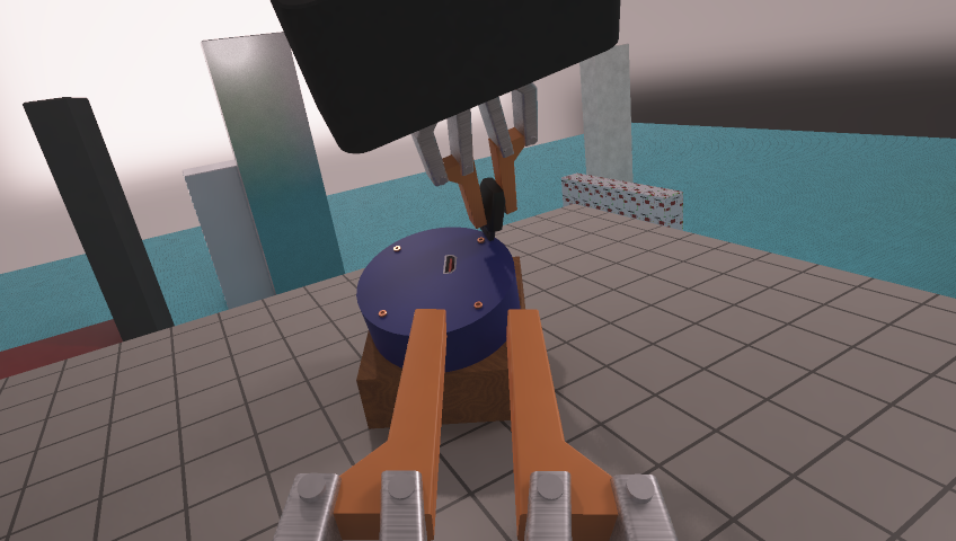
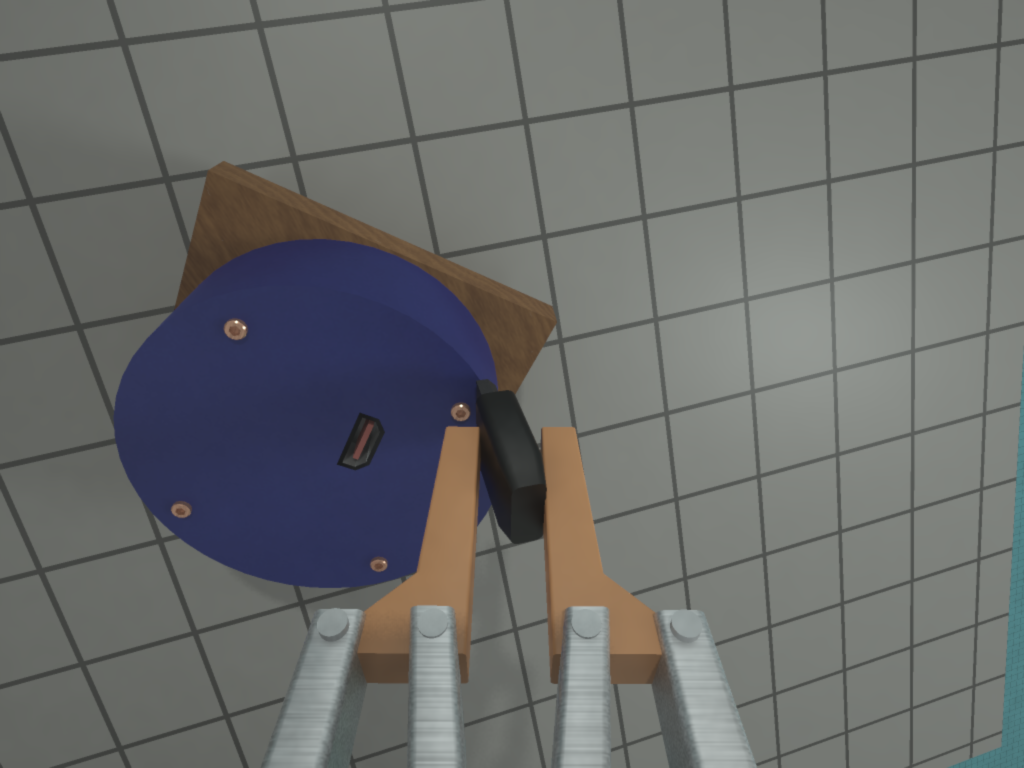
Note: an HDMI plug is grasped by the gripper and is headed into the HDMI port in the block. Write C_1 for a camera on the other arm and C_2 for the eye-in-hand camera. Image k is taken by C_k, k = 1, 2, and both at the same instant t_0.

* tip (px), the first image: (487, 234)
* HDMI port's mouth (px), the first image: (450, 263)
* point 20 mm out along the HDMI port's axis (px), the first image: (443, 236)
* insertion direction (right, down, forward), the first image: [0.15, 0.75, 0.65]
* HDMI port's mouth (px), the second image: (362, 443)
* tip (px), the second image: (485, 402)
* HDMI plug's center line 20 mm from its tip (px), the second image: (507, 460)
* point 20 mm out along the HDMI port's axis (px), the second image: (349, 500)
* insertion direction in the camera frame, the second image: [-0.07, -0.52, 0.85]
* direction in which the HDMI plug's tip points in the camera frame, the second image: [-0.26, -0.58, 0.77]
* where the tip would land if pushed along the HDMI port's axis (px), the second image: (485, 400)
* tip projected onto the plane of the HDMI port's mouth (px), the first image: (488, 235)
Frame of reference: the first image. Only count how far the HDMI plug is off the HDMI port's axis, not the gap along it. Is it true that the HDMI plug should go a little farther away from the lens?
No
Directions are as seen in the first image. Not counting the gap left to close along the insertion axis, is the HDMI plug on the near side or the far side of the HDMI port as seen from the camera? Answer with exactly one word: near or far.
far
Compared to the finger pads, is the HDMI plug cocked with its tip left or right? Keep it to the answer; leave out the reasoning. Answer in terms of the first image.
left
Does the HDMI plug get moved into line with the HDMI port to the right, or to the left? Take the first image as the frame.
left
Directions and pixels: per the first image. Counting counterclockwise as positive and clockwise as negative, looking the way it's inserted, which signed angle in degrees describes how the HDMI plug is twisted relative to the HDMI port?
27°
